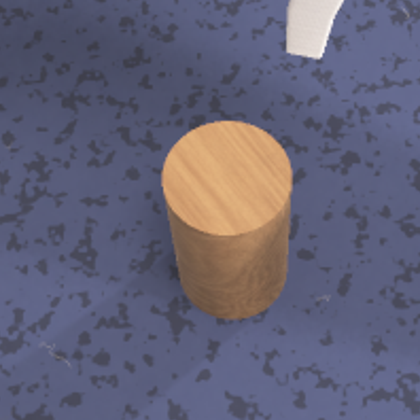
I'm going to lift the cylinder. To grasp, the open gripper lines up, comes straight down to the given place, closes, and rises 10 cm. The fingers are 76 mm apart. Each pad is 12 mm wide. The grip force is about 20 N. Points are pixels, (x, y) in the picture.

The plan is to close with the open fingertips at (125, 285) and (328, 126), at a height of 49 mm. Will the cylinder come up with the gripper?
Yes.
